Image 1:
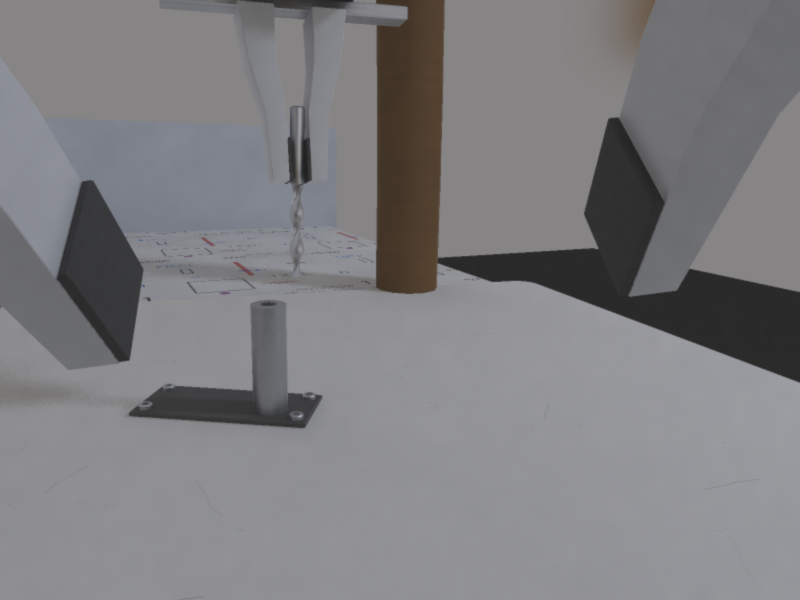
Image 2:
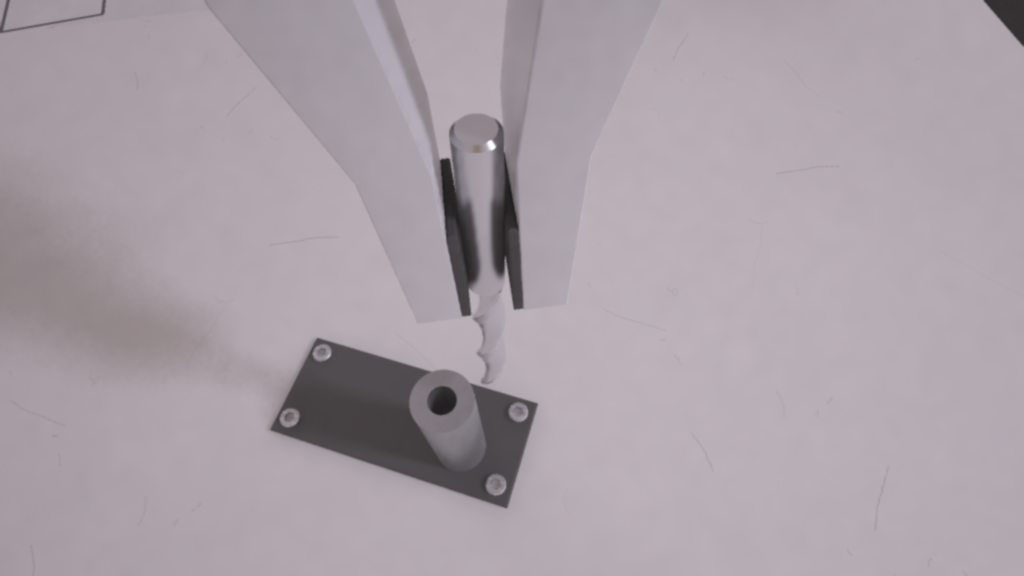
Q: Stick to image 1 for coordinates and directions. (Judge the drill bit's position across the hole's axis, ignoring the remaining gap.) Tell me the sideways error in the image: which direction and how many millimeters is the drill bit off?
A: Right, 13.1 mm
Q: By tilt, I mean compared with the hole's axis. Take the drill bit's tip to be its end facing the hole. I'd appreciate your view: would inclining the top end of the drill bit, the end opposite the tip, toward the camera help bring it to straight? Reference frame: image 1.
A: Yes
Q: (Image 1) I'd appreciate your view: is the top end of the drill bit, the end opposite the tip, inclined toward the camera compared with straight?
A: No
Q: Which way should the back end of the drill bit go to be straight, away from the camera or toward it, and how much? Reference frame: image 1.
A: Toward the camera, 2.8 degrees.
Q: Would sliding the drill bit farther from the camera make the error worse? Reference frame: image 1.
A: Yes
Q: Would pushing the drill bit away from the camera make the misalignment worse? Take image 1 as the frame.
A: Yes
